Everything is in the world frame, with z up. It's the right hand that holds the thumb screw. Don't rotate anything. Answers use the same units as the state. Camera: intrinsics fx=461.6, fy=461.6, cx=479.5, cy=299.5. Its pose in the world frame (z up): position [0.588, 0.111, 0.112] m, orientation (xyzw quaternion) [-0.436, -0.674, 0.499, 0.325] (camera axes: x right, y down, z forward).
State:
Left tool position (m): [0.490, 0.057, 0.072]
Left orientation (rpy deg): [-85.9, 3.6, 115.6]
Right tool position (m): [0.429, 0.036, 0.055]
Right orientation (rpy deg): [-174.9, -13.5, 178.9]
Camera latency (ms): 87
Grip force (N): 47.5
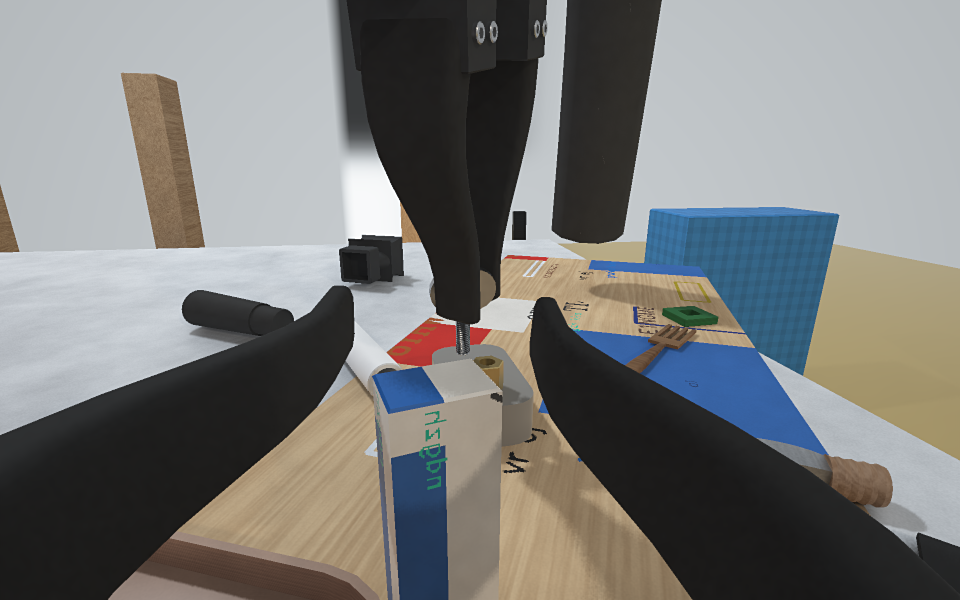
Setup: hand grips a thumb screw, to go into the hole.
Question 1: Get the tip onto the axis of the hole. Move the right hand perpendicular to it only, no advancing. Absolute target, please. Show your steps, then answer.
Now at [0.429, 0.036, 0.055]
Move by [0.000, 0.011, 0.000]
x: 0.429 + 0.000 = 0.429
y: 0.036 + 0.011 = 0.047
z: 0.055 + 0.000 = 0.055
So: [0.429, 0.047, 0.055]
